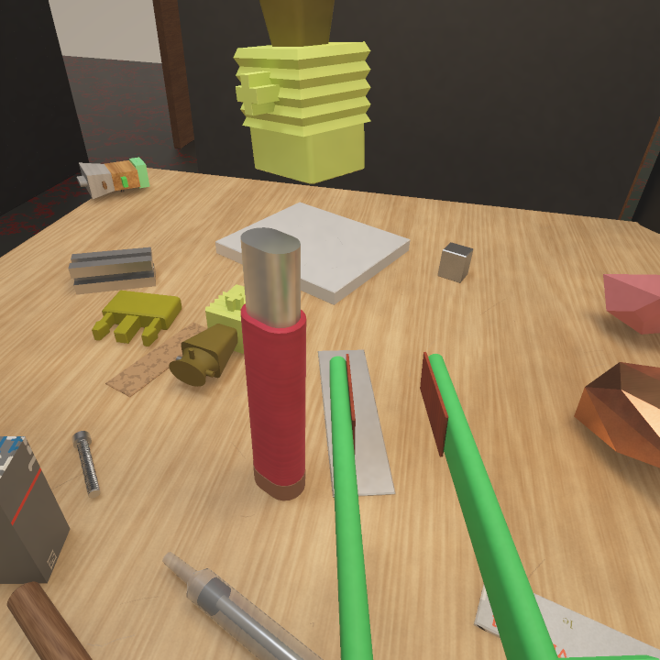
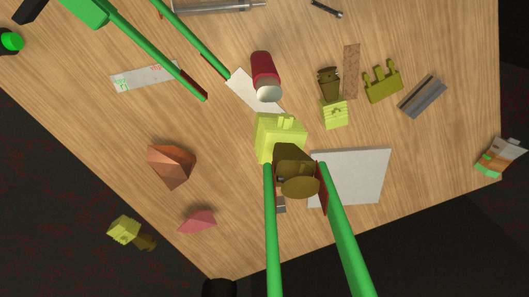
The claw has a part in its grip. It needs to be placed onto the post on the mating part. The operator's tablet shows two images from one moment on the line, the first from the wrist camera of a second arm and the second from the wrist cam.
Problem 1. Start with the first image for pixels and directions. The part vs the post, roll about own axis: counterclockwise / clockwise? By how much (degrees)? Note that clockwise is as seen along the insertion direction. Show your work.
Across its leading end, its midline runs from (280, 176) to (334, 161)
Matched to the post, that would run from (285, 177) to (330, 160)
So it's rolled about 10° clockwise
Final answer: clockwise, 10 degrees
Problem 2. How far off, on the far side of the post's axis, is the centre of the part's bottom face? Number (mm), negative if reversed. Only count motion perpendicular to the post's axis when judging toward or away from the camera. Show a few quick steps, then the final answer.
The first image: leading end at (308, 168), post at (270, 240)
The second image: leading end at (272, 126), post at (269, 94)
Let g be the gap along the axis, d the offset away from the first image's camera, and s the offset to the right in the first image
s ≈ 12.0 mm
In the first image it looks 21.6 mm out along the axis: 0.89 g + 0.45 d - 0.02 s = 21.6
In the second image it looks 23.5 mm out along the axis: 0.35 g + 0.82 d + 0.45 s = 23.5
Solving: g = 17.1 mm, d = 14.8 mm
Final answer: +14.8
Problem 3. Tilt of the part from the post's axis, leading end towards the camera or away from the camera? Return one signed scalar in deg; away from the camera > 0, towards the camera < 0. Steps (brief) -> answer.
Leading end at (308, 168)
30 mm back along its center line: (301, 58)
If it were straight, that would be at (309, 59)
The difference has a component of 1.6 px away from the camera
At about 0.62 px/mm, that's 1.6 / 0.62 = 2.6 mm
Its tail end leans asin(2.6 / 30) = 5° that way, so its leading end points towards the camera
Final answer: -5
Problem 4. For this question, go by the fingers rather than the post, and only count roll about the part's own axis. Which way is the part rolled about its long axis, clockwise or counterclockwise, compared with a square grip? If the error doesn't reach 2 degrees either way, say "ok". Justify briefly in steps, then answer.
Across its leading end, its midline runs from (280, 176) to (334, 161)
Square in the fingers, that would run from (285, 177) to (330, 160)
So it's rolled about 10° clockwise
Final answer: clockwise
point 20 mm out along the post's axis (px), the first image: (267, 175)
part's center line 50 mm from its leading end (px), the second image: (290, 164)
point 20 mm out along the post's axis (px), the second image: (272, 104)
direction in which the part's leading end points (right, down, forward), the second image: [-0.18, -0.52, 0.83]
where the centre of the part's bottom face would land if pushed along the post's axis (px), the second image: (270, 116)
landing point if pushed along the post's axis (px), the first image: (308, 219)
